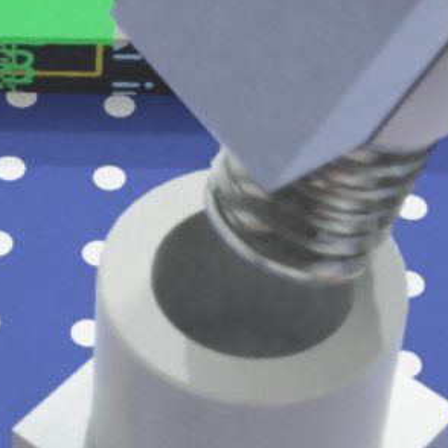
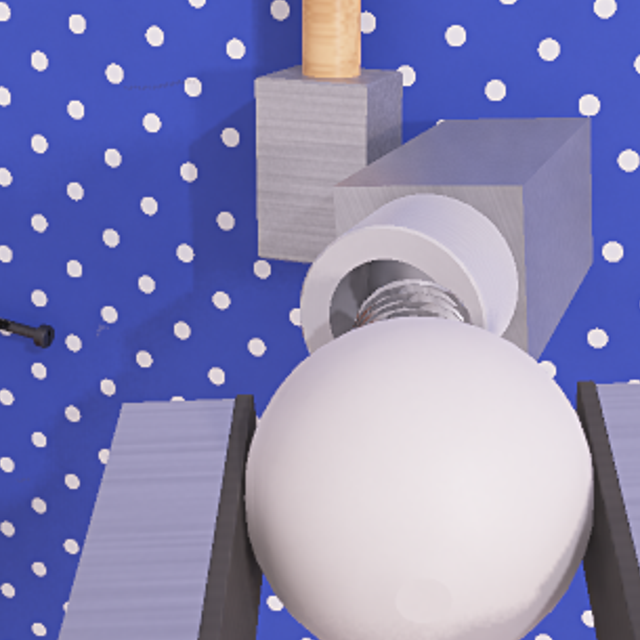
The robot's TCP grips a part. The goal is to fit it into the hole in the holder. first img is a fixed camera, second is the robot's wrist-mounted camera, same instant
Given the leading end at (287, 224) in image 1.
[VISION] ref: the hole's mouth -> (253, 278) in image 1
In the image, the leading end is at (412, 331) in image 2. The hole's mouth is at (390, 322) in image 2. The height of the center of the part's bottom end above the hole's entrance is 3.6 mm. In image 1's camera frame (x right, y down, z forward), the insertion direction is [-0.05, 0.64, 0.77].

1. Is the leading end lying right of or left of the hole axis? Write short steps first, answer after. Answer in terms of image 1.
Leading end at (287, 224), hole at (253, 278)
Gap along the axis ≈ 3.6 mm
Pushed straight in, it lands at (284, 251)
Its miss has a component of 27.6 px right
Scale that way ≈ 11.19 px/mm
Offset = 27.6 / 11.19 = 2.5 mm
=> Right
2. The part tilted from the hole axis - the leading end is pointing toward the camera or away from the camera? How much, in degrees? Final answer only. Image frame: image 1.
10 deg toward
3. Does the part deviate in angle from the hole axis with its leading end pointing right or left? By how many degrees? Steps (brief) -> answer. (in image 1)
Leading end at (287, 224)
10 mm back along its center line: (329, 141)
If it were straight, that would be at (297, 147)
The difference has a component of 31.6 px right
At about 11.6 px/mm, that's 31.6 / 11.6 = 2.7 mm
Its back end leans asin(2.7 / 10) = 16° that way, so its leading end points left
=> 16 deg left
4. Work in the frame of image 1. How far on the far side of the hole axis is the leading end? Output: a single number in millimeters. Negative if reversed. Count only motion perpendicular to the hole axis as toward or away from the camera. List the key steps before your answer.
Image 1: leading end at (287, 224), hole at (253, 278)
Image 2: leading end at (412, 331), hole at (390, 322)
Let g be the gap along the axis, d the offset away from image 1's camera, and s the offset to the right in image 1
s ≈ 2.5 mm
In image 1 it looks 5.1 mm out along the axis: 0.65 g + 0.76 d - 0.01 s = 5.1
In image 2 it looks -1.2 mm out along the axis: 0.44 g - 0.88 d + 0.17 s = -1.2
Solving: g = 3.6 mm, d = 3.7 mm
=> 3.7
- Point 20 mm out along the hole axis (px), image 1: (270, 123)
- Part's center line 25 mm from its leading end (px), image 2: (416, 424)
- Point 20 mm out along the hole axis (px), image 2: (341, 371)
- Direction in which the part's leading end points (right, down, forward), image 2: [-0.02, -0.42, 0.91]
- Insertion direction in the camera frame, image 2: [0.29, -0.30, 0.91]
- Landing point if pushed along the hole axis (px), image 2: (420, 323)
